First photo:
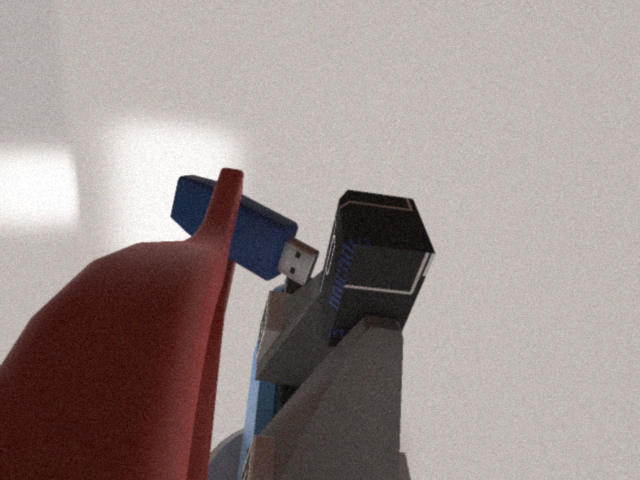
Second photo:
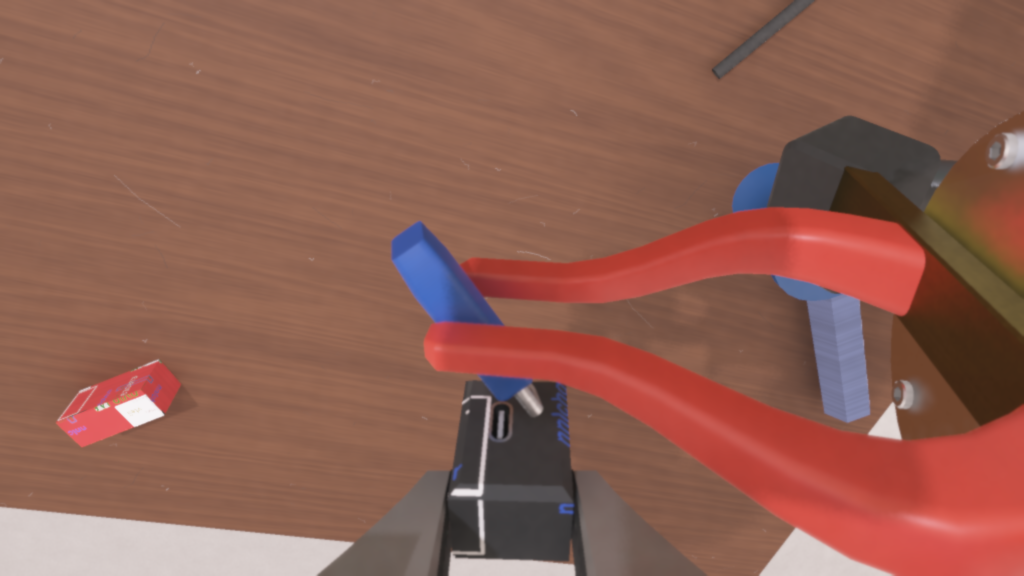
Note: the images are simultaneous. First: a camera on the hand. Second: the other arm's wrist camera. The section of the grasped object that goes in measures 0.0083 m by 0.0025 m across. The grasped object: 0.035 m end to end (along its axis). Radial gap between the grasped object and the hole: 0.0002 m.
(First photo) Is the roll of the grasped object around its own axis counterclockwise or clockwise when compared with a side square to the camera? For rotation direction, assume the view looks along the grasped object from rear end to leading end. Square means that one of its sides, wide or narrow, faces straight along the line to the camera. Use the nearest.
Clockwise
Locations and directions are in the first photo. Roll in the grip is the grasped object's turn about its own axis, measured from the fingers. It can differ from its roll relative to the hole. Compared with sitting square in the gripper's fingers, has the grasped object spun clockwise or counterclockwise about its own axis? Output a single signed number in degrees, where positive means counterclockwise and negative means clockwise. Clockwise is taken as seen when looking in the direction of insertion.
20
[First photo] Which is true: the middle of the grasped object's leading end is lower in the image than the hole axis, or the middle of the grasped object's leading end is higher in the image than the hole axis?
Lower
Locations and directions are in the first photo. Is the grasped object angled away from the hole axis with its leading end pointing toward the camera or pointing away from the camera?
Toward
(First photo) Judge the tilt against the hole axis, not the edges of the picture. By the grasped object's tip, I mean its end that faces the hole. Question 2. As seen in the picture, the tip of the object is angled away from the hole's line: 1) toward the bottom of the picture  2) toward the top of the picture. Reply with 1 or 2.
1
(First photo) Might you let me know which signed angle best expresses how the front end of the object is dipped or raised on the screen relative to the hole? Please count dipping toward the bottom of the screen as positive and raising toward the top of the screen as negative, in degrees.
+21°
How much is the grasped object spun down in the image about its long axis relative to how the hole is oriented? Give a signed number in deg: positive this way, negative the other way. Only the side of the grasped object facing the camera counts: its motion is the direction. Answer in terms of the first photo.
-15
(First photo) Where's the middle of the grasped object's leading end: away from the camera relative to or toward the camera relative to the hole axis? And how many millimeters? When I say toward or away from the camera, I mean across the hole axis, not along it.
Toward, 4.5 mm
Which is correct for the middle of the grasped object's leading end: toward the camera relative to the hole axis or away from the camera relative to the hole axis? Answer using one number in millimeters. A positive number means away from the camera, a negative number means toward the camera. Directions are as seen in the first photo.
-4.5
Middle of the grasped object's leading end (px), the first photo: (312,268)
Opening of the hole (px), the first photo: (330,255)
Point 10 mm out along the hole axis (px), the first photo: (283,249)
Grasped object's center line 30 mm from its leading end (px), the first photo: (199,206)
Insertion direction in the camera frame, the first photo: [0.99, 0.12, 0.12]
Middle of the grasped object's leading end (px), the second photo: (533,402)
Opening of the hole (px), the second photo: (500,421)
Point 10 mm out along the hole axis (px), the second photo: (499,375)
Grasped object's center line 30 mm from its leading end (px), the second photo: (427,266)
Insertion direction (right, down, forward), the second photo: [0.00, 0.85, 0.52]
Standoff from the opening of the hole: 4.1 mm
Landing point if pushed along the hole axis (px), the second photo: (533,420)
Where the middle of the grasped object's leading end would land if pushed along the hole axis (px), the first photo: (332,271)
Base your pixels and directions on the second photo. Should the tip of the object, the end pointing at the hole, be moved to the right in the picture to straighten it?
No
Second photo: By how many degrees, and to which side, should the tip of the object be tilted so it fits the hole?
32° to the left
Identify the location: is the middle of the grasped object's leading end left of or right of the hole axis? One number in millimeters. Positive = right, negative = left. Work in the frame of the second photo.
5.5
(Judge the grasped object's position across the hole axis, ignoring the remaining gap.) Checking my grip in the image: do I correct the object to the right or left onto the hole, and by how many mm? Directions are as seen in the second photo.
Left, 5.5 mm
